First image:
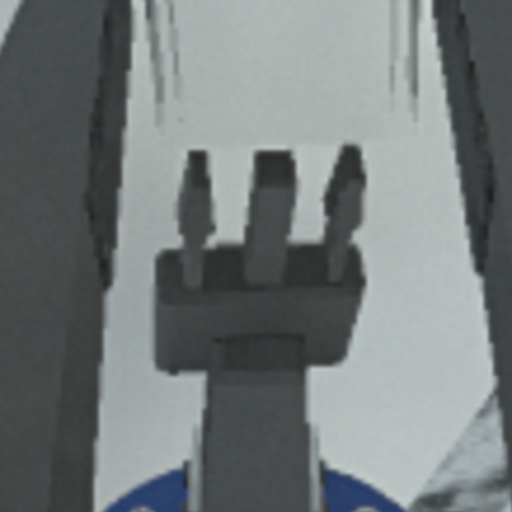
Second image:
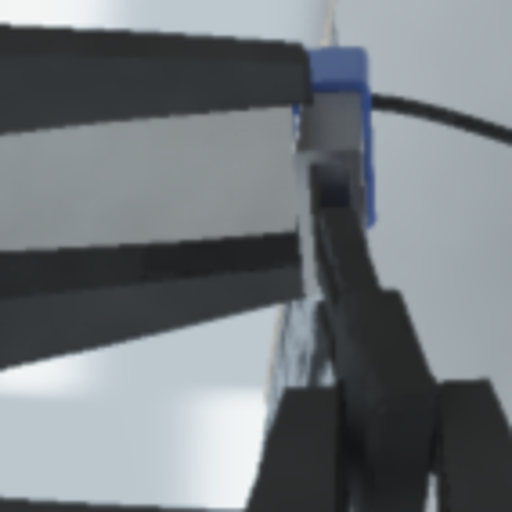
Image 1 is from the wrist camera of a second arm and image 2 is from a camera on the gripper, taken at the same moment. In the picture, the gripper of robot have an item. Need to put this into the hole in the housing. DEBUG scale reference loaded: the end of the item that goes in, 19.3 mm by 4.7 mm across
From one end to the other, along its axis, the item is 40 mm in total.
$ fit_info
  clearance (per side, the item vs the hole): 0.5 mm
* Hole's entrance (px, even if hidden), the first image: [286, 111]
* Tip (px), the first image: [277, 165]
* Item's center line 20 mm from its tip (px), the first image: [261, 266]
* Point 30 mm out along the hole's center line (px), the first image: [294, 308]
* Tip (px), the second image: [333, 260]
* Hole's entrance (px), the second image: [332, 226]
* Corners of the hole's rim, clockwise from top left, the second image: [307, 163], [348, 161], [356, 286], [316, 288]
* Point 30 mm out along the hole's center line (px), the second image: [327, 349]
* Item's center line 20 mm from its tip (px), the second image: [363, 356]
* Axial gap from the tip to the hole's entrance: 7.5 mm
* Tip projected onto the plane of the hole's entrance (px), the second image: [334, 233]
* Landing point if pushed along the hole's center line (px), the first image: [274, 110]
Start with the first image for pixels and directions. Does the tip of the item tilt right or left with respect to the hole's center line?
Right
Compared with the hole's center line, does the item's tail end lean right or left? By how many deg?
6.4° left
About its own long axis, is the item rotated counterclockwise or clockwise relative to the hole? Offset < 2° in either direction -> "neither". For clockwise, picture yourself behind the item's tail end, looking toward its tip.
Clockwise
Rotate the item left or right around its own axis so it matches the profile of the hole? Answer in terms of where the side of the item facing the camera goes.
Left
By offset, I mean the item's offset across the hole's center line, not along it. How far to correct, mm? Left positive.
-1.2 mm
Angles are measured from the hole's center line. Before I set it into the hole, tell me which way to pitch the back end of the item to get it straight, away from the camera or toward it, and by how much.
Toward the camera by 10.8°
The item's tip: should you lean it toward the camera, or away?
away
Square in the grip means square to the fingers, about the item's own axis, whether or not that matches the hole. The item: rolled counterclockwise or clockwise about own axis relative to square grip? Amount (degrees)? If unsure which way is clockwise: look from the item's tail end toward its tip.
6.0° clockwise
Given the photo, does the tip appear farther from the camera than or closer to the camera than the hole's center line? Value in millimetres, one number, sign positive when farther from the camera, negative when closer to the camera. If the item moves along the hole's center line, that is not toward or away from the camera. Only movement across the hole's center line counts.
0.3
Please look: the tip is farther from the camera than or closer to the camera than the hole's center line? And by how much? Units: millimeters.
0.3 mm farther
